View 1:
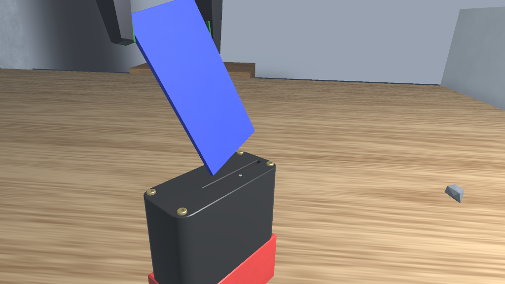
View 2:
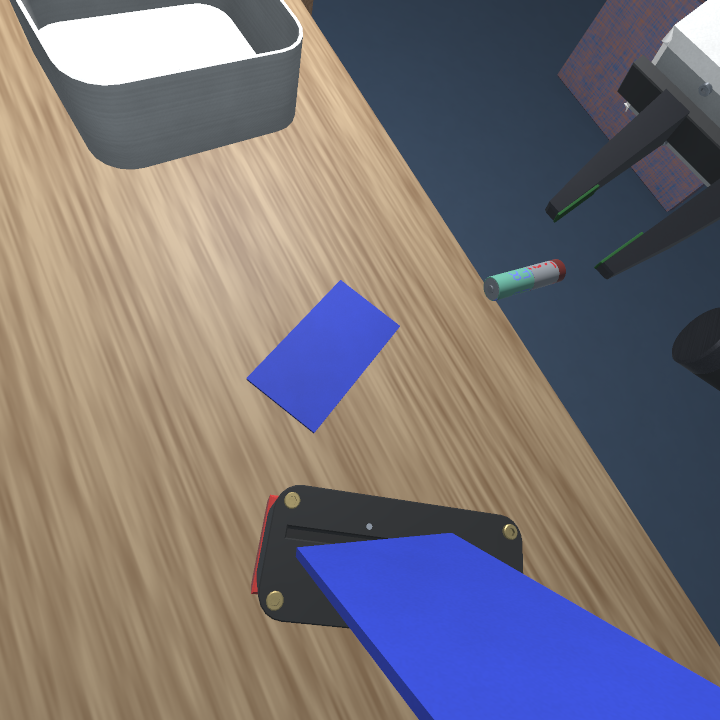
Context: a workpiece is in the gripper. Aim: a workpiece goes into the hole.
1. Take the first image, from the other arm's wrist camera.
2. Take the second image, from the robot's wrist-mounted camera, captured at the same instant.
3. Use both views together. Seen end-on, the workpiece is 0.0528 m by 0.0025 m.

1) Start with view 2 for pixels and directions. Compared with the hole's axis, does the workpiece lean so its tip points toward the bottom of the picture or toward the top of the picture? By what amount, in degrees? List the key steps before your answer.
Tip at [380, 543]
50 mm back along its center line: [506, 643]
If it were straight, that would be at [449, 549]
The difference has a component of 99.8 px toward the bottom of the picture
At about 5.84 px/mm, that's 99.8 / 5.84 = 17.1 mm
Its tail end leans asin(17.1 / 50) = 20° that way, so its tip points toward the top of the picture
=> 20° up

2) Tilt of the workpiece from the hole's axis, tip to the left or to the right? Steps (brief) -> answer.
Tip at [380, 543]
50 mm back along its center line: [506, 643]
If it were straight, that would be at [449, 549]
The difference has a component of 59.1 px to the right
At about 4.73 px/mm, that's 59.1 / 4.73 = 12.5 mm
Its tail end leans asin(12.5 / 50) = 14° that way, so its tip points to the left
=> left

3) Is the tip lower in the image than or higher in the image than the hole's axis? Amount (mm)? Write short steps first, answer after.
Tip at [380, 543], hole at [367, 542]
Gap along the axis ≈ 16.2 mm
Pushed straight in, it lands at [367, 542]
Its miss has a component of 0.1 px toward the top of the picture
Scale that way ≈ 3.27 px/mm
Offset = 0.1 / 3.27 = 0.0 mm
=> 0.0 mm

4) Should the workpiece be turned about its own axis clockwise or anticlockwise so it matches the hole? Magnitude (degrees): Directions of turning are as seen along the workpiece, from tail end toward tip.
9° clockwise
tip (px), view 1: [234, 151]
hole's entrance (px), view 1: [234, 173]
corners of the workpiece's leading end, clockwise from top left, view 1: [252, 131], [255, 130], [213, 175], [210, 175]
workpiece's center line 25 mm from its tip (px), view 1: [218, 118]
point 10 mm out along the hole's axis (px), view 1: [234, 159]
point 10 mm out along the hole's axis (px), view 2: [375, 543]
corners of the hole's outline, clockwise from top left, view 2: [287, 526], [443, 546], [443, 557], [286, 537]
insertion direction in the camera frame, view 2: [-0.22, 0.36, 0.91]
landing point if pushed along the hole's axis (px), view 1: [234, 173]
